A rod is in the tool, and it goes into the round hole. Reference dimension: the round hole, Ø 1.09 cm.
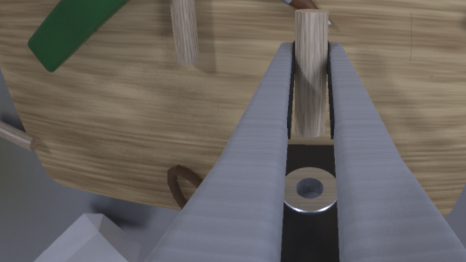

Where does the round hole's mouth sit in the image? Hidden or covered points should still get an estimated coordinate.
(309, 188)
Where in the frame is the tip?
(309, 130)
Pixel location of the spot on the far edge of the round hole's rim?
(309, 177)
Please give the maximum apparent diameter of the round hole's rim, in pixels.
28 px
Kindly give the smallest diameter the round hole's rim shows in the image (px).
21 px
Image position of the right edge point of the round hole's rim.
(323, 188)
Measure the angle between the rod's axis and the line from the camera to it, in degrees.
63.6 degrees
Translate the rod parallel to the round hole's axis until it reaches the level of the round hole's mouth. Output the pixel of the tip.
(309, 188)
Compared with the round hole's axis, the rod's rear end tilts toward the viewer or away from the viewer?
Away
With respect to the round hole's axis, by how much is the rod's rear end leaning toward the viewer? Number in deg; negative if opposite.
-13.9
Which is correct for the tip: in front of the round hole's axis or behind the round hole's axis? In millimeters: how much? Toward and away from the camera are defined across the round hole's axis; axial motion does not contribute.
In front, 0.1 mm
